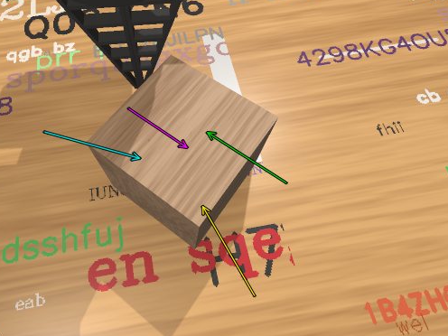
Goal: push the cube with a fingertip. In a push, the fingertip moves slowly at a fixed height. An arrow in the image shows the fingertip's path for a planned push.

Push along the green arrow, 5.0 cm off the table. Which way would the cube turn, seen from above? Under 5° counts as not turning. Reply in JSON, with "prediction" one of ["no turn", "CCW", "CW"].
{"prediction": "CCW"}
